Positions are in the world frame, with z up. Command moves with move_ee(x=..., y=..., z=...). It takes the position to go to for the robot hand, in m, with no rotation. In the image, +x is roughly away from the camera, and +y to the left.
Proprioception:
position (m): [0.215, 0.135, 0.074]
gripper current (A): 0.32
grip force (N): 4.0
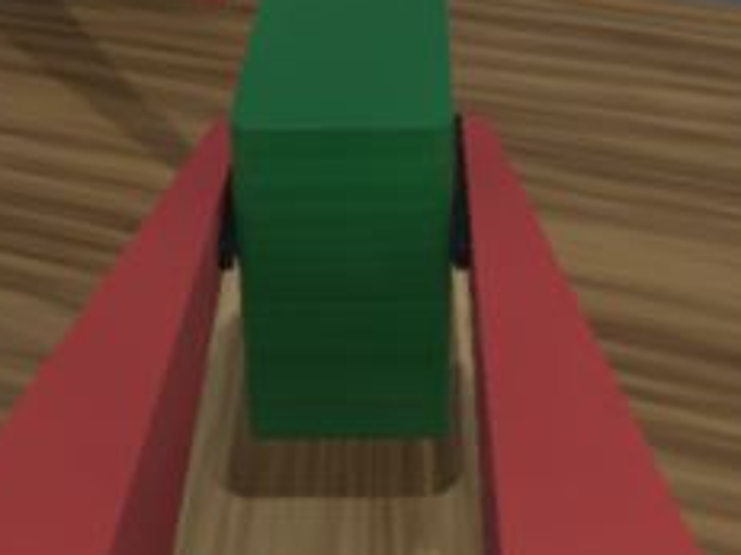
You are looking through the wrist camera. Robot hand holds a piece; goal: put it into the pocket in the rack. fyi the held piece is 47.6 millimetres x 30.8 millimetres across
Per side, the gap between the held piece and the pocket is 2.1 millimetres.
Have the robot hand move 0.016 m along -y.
move_ee(x=0.215, y=0.119, z=0.074)
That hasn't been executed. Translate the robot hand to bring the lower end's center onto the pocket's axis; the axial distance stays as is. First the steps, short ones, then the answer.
Now at [0.215, 0.135, 0.074]
Move by [0.000, 0.002, 0.000]
x: 0.215 + 0.000 = 0.215
y: 0.135 + 0.002 = 0.137
z: 0.074 + 0.000 = 0.074
=> move_ee(x=0.215, y=0.137, z=0.074)
